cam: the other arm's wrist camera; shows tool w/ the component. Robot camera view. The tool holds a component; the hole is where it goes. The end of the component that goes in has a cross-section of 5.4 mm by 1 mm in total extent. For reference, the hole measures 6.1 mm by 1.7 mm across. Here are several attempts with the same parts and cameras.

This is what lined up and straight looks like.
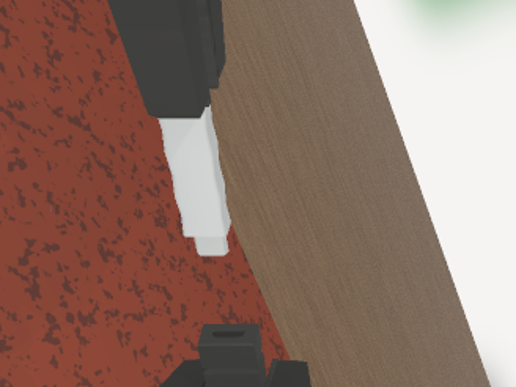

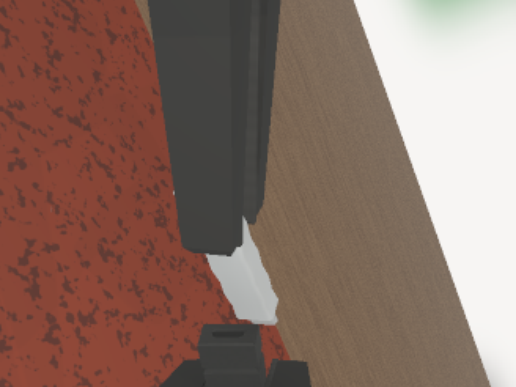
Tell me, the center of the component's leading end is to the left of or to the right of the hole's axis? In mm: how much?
6.9 mm right
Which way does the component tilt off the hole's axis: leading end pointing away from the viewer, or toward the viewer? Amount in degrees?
16 degrees away
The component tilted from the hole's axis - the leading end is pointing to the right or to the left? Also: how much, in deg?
10 degrees right
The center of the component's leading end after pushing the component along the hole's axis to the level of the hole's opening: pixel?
(264, 328)

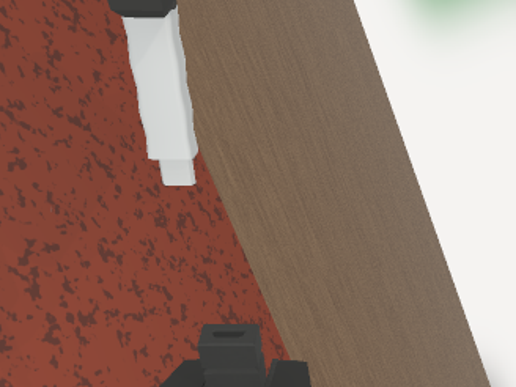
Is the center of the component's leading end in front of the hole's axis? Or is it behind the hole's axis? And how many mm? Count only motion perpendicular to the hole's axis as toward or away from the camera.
6.0 mm behind
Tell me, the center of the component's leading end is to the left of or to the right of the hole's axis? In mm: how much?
3.1 mm left
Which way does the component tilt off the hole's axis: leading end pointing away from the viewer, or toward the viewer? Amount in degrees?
7 degrees toward
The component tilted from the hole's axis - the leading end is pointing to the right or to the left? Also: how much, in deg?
3 degrees left
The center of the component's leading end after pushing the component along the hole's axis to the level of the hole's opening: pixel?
(207, 317)

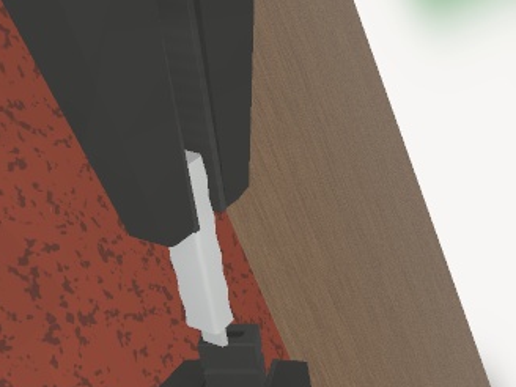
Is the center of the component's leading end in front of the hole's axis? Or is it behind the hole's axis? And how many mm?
1.9 mm in front
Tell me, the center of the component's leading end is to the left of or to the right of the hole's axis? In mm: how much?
2.7 mm left
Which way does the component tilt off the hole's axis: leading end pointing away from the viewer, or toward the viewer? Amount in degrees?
0 degrees
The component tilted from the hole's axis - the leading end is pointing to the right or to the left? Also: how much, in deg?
0 degrees
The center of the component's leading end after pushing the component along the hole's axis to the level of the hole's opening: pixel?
(214, 342)

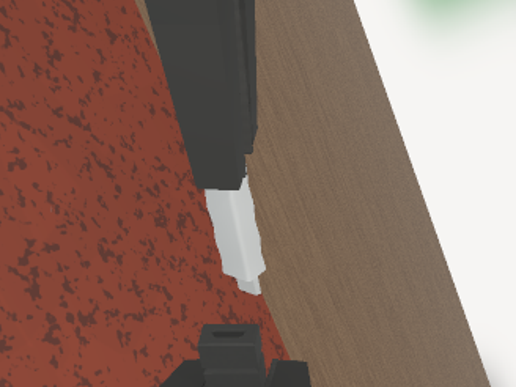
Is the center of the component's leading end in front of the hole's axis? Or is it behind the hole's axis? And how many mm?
8.1 mm behind
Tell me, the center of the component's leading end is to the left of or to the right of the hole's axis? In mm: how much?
5.2 mm right
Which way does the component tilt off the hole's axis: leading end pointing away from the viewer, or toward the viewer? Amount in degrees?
1 degree toward
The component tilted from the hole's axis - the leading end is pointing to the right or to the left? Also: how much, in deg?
3 degrees right
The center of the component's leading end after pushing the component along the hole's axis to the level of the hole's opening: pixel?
(251, 303)

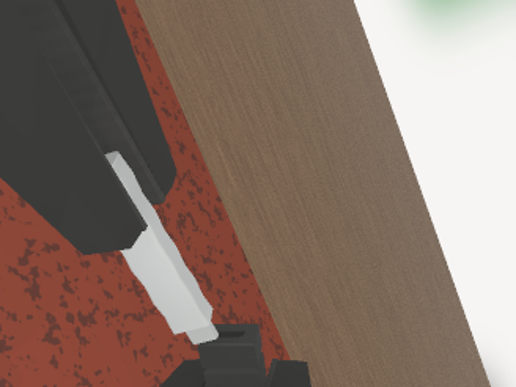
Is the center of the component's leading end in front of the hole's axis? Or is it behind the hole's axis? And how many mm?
1.6 mm in front
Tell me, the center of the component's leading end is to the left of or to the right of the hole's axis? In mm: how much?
4.3 mm left
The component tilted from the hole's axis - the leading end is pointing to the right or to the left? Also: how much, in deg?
15 degrees right
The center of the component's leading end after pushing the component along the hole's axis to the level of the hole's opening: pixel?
(206, 343)

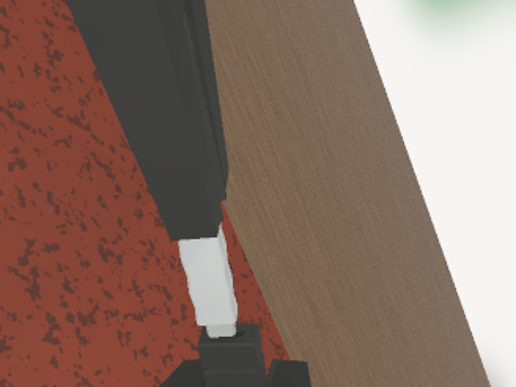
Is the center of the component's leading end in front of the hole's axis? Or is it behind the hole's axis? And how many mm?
0.3 mm in front
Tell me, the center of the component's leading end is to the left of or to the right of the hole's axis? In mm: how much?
1.2 mm left
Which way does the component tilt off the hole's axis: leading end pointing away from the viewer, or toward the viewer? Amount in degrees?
1 degree away
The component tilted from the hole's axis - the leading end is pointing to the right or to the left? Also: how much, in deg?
0 degrees
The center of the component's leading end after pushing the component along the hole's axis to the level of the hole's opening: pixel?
(222, 335)

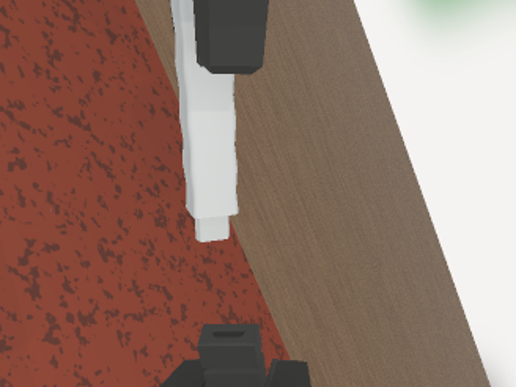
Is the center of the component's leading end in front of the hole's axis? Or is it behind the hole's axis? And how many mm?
4.5 mm in front
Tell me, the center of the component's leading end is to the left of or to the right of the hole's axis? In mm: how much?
0.6 mm right
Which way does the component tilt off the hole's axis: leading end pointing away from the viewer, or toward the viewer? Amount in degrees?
6 degrees toward
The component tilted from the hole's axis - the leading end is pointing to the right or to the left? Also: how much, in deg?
7 degrees left
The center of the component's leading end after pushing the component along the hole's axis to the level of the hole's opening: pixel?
(234, 348)
